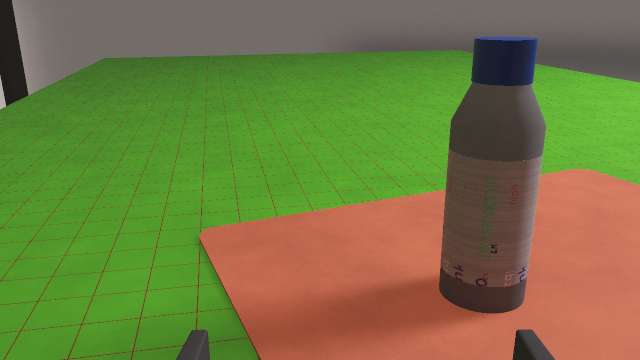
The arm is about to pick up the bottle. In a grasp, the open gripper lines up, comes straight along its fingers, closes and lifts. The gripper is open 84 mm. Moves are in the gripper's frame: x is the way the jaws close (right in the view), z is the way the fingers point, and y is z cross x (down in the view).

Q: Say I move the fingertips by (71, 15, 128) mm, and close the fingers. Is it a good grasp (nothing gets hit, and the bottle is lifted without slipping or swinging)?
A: Yes

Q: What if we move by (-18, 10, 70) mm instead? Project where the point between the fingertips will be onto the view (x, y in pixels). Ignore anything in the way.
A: (305, 262)

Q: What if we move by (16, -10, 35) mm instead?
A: (402, 256)

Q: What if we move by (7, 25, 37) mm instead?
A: (373, 344)
